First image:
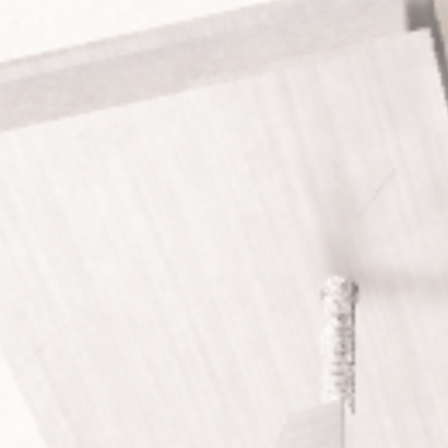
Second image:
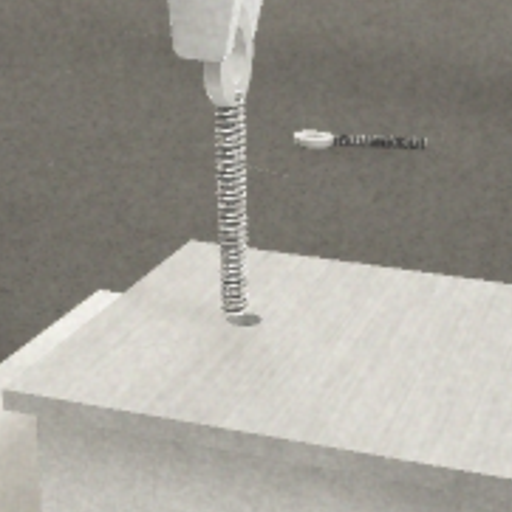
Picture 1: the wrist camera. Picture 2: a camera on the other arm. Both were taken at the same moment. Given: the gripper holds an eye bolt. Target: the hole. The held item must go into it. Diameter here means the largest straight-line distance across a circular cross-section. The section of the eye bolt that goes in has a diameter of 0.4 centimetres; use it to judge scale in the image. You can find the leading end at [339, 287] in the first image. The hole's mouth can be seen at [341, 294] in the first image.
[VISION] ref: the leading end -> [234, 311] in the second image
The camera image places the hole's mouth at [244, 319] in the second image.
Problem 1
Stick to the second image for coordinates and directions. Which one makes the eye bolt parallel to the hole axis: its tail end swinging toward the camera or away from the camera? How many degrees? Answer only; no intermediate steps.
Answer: Away, 2°

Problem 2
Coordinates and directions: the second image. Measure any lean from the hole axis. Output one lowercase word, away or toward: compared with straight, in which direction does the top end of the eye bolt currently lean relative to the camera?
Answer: toward

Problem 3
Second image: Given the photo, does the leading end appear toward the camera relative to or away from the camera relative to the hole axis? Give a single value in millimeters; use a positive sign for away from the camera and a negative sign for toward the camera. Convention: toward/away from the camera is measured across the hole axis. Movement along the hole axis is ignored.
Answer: -2.3

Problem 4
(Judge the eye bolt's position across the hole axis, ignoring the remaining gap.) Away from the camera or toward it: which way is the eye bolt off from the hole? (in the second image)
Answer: toward

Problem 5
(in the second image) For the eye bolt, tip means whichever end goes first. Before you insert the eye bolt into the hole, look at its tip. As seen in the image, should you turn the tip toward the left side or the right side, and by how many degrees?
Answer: The left side, 3 degrees

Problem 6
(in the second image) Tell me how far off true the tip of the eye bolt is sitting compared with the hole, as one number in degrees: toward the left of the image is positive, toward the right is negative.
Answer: -3°
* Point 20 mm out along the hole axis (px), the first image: [335, 391]
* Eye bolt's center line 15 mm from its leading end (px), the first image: [338, 353]
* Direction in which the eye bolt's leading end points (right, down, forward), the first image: [-0.05, -0.40, 0.91]
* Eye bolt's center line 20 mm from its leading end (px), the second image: [231, 171]
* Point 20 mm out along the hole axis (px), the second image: [248, 182]
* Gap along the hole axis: 2.1 mm
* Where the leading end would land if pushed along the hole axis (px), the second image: [234, 325]
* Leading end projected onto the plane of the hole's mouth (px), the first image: [340, 277]
